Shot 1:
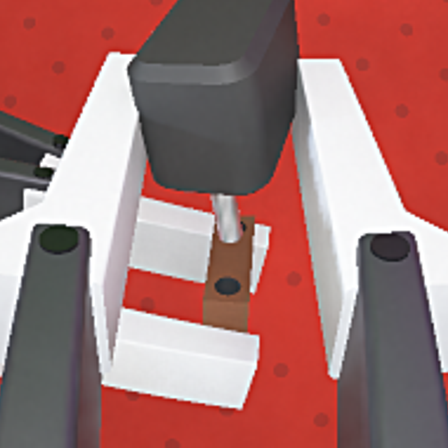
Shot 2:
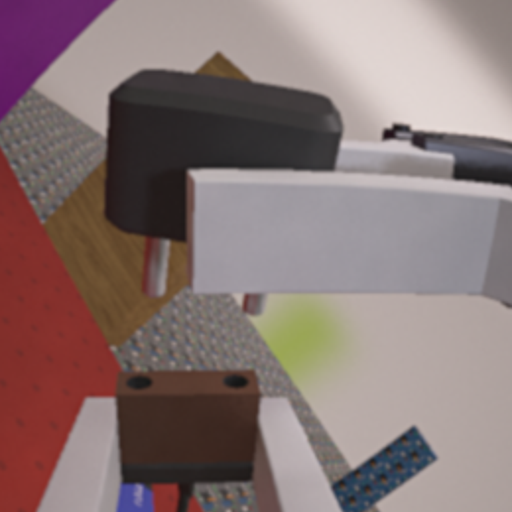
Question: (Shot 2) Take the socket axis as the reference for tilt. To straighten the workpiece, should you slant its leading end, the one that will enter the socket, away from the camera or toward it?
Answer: toward

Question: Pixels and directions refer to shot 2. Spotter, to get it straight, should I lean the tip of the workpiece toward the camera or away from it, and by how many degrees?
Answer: Toward the camera, 9°

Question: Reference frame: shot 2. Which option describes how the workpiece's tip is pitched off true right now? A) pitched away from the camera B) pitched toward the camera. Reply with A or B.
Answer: A

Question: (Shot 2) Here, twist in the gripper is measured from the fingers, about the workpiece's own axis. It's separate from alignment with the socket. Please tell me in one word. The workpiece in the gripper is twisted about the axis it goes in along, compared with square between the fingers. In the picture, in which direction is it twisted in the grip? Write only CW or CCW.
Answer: CW

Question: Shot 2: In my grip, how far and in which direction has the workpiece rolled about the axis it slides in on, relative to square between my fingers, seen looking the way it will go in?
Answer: 16° clockwise

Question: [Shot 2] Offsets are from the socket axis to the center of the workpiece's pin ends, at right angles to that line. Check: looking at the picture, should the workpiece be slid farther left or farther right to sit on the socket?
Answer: Farther left

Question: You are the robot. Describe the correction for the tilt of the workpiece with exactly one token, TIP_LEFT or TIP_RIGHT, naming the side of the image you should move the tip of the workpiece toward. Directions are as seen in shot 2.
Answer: TIP_RIGHT

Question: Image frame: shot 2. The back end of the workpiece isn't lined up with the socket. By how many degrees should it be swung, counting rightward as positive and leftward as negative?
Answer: -5°

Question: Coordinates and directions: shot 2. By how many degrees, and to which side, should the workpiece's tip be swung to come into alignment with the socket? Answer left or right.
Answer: 5 degrees, right

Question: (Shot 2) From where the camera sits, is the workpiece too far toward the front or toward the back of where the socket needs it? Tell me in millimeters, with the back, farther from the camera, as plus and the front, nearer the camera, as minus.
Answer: +2.4 mm

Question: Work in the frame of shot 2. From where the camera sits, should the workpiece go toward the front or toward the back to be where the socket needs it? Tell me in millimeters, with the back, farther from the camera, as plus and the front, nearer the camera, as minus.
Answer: -2.4 mm

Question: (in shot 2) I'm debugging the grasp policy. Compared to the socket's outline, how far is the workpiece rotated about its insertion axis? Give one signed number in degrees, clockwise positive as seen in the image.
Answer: 12°
